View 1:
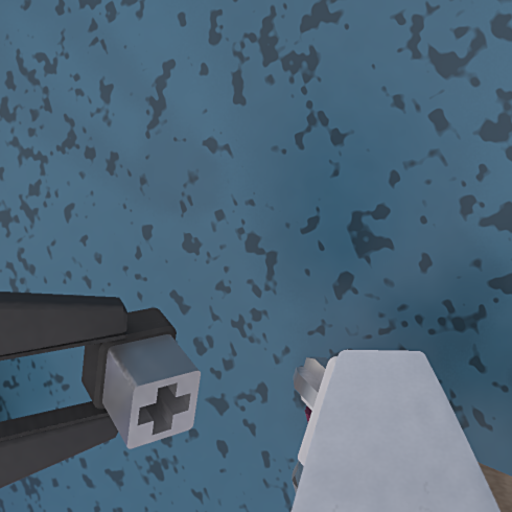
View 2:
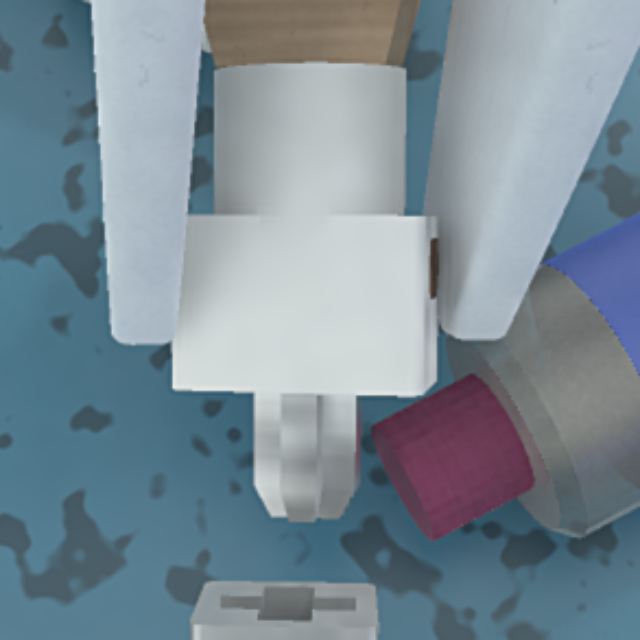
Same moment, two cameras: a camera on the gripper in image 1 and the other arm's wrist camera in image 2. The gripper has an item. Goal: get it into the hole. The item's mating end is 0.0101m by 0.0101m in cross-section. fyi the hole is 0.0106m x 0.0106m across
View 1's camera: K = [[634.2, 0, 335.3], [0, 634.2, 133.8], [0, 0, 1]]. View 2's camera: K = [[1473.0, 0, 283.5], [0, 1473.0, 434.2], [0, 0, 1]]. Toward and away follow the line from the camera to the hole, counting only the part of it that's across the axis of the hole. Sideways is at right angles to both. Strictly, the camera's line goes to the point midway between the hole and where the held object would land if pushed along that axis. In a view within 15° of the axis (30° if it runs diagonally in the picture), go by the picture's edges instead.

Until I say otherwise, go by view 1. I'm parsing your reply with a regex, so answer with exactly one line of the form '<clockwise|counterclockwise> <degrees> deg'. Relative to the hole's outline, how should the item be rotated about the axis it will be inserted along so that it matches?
counterclockwise 9 deg

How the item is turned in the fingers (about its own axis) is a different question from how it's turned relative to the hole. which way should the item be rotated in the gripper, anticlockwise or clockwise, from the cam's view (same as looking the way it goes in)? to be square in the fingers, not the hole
anticlockwise

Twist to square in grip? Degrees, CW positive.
-20°

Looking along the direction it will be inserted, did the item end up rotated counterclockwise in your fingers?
No

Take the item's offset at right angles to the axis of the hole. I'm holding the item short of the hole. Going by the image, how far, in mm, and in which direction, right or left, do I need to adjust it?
26.2 mm, left

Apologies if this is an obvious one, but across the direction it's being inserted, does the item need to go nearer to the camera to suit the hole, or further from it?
nearer

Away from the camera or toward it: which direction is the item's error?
Away from the camera.

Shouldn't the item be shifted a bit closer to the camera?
Yes
